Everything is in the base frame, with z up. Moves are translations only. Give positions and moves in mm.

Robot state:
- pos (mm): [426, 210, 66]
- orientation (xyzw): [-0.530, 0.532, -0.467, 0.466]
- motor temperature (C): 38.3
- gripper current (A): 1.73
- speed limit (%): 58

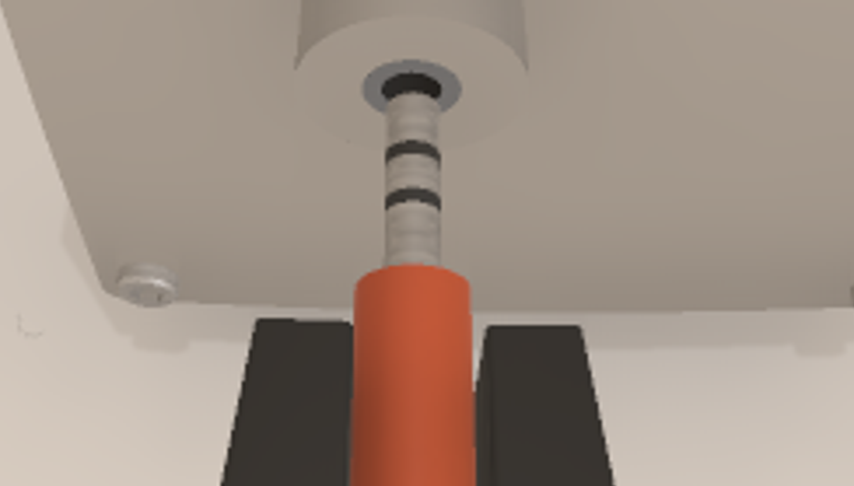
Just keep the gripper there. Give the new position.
[426, 210, 66]
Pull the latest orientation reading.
[-0.530, 0.532, -0.467, 0.466]
